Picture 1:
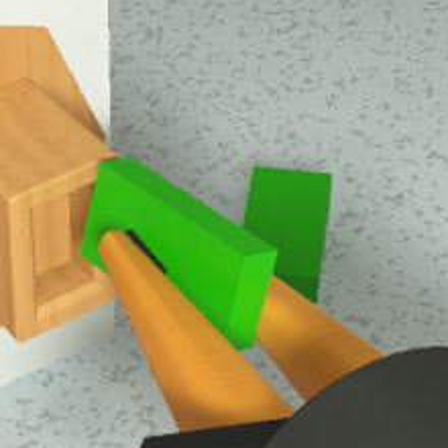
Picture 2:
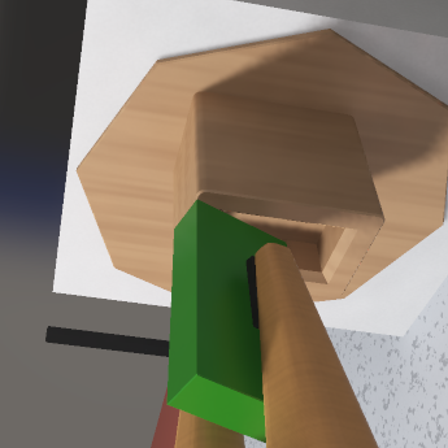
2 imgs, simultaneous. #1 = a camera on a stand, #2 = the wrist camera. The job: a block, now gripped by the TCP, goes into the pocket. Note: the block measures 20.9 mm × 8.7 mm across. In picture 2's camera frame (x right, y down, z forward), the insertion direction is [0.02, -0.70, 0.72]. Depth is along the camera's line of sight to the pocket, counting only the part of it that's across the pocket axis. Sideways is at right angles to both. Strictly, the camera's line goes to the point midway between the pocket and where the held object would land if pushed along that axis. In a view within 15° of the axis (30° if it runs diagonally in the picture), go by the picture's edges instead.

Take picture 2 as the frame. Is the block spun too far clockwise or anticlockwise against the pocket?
clockwise
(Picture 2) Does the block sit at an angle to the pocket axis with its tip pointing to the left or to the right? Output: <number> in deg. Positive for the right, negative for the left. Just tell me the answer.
1
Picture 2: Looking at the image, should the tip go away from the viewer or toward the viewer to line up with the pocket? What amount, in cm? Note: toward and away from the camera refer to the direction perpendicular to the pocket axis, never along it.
1.0 cm away
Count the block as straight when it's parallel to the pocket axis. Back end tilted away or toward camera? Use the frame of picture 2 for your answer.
toward
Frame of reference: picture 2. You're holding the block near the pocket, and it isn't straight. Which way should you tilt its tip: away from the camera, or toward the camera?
toward
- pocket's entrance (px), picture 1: [68, 250]
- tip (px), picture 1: [104, 205]
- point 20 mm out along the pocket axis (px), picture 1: [124, 303]
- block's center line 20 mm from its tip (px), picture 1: [170, 249]
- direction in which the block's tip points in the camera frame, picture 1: [-0.61, -0.35, 0.71]
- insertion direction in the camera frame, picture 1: [-0.53, -0.42, 0.73]
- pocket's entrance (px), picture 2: [274, 248]
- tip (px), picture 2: [230, 235]
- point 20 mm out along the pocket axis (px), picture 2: [285, 325]
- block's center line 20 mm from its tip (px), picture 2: [234, 307]
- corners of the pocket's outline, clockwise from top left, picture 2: [222, 216], [346, 234], [323, 278], [206, 262]
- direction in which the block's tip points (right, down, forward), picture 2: [0.05, -0.62, 0.79]
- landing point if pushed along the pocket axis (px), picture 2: [229, 220]
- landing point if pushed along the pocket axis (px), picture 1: [92, 194]
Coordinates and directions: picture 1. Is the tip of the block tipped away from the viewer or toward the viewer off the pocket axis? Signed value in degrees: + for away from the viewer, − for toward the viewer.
-1
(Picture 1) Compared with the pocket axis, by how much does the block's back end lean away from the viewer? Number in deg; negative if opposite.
1
